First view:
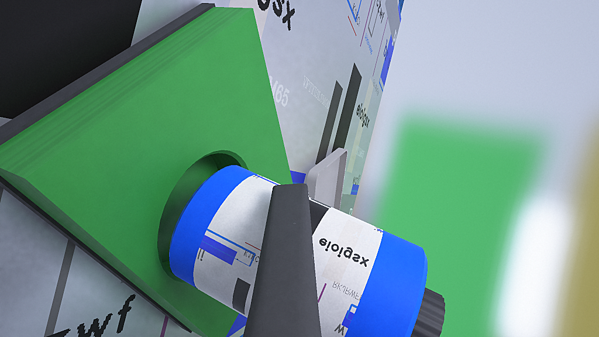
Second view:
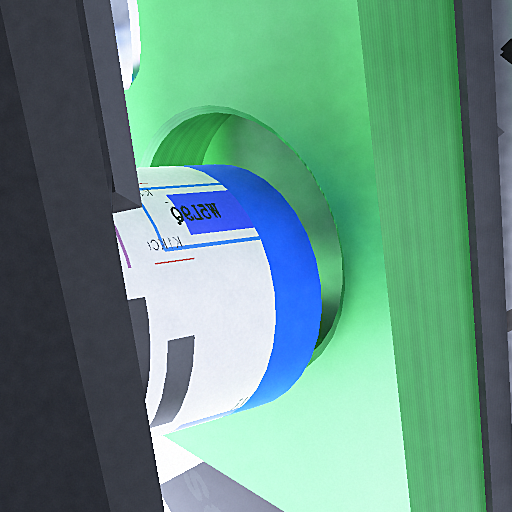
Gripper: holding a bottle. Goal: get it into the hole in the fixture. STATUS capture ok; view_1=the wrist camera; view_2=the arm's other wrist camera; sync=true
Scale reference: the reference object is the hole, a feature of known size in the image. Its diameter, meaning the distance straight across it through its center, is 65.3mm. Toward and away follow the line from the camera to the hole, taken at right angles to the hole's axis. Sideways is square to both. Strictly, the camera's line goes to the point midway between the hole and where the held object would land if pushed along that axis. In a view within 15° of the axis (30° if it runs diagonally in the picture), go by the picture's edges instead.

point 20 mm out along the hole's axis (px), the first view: (245, 227)
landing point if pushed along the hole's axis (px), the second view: (237, 278)
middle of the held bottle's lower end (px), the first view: (210, 218)

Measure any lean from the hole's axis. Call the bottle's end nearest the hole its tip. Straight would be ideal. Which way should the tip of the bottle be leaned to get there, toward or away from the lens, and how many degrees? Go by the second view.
Toward the lens, 5°
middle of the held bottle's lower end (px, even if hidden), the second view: (220, 286)
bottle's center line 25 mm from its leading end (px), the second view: (133, 301)

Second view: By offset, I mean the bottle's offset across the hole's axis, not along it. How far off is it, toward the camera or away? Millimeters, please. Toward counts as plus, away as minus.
+2.5 mm
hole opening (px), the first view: (213, 215)
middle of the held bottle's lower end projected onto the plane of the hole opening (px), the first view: (201, 215)
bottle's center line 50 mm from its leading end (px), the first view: (303, 266)
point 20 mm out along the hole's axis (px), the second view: (152, 273)

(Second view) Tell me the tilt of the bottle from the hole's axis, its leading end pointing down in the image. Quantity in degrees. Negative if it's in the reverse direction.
10

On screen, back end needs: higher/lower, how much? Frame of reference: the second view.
Lower, 10°

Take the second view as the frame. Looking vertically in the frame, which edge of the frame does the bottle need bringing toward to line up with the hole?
The top edge

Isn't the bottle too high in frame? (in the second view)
No
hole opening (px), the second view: (216, 248)
